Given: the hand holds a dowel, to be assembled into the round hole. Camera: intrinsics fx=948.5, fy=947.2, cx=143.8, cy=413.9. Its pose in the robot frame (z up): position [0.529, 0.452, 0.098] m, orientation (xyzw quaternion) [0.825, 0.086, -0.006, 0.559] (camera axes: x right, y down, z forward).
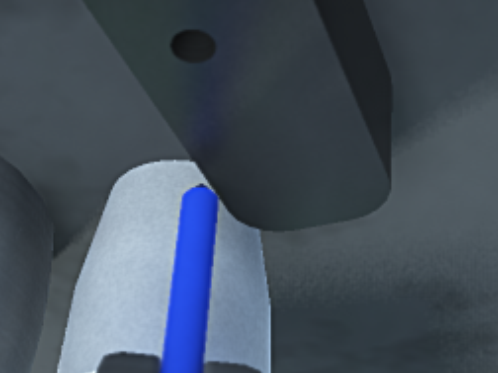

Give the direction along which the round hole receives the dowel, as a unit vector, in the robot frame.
[0.00, 0.00, -1.00]
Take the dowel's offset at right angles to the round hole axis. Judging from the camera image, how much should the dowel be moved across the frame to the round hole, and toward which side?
2.9 mm toward the left
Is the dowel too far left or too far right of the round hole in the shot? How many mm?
Right, 2.9 mm
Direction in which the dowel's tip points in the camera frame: [0.11, -0.81, 0.58]
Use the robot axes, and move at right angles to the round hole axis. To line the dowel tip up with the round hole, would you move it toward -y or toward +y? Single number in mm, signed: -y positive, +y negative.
-23.6
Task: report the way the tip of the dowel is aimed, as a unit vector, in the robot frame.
[0.03, -0.23, -0.97]
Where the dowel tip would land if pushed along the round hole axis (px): x=202, y=178
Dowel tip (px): x=201, y=186
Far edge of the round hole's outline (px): x=191, y=63
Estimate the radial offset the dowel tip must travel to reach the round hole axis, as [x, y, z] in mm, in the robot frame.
[-5.7, 23.6, 0.0]
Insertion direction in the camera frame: [0.11, -0.92, 0.38]
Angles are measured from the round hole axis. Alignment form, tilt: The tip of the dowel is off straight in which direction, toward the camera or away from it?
The tip is off straight by 13° away from the camera.
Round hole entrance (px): x=193, y=46
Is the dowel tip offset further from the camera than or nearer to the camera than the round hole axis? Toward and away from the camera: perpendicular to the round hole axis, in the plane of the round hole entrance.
Further
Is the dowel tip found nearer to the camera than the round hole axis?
No
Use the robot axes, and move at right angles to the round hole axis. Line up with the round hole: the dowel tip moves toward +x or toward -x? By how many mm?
-x, 5.7 mm
